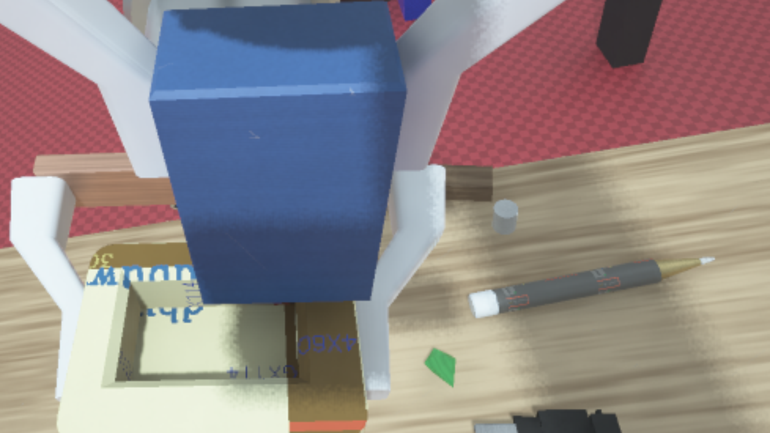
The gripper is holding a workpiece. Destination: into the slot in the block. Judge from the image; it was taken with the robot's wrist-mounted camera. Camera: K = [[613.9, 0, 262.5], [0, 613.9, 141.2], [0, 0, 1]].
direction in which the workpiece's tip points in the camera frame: [0.05, 0.66, 0.75]
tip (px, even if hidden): (285, 262)
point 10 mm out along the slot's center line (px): (203, 298)
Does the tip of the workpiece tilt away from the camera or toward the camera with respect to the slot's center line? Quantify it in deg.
away, 1°
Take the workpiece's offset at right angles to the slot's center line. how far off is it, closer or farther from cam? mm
farther, 7.2 mm
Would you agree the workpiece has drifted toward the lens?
No
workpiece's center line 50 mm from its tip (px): (277, 88)
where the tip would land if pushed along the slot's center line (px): (285, 280)
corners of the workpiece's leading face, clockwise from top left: (212, 230), (356, 226), (365, 298), (208, 302)
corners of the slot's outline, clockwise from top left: (128, 276), (294, 272), (299, 373), (112, 377)
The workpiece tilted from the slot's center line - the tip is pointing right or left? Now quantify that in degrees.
right, 1°
